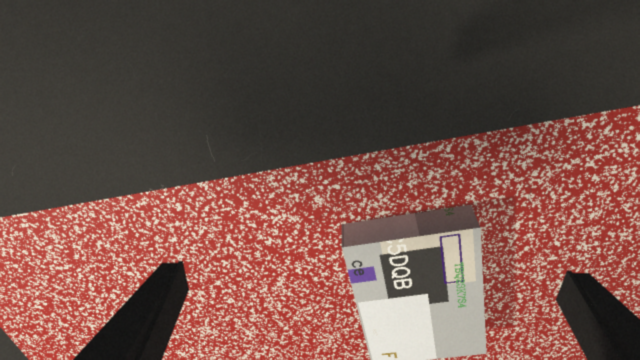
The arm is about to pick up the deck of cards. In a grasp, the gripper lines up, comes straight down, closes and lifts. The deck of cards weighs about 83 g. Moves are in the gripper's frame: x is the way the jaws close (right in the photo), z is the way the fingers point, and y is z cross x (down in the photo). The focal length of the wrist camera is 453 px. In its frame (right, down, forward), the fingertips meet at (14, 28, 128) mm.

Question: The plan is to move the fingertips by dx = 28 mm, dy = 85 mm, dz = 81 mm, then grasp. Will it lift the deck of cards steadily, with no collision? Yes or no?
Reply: Yes

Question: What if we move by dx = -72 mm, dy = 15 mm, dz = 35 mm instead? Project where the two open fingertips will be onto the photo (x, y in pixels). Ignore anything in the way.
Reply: (31, 234) and (310, 240)

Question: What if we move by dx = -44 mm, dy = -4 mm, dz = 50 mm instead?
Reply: (109, 169) and (387, 174)

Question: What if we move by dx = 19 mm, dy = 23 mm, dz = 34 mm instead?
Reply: (272, 256) and (557, 264)

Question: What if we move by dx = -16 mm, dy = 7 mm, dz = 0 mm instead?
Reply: (137, 290) and (498, 300)

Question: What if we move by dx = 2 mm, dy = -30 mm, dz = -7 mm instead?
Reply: (166, 202) and (619, 211)
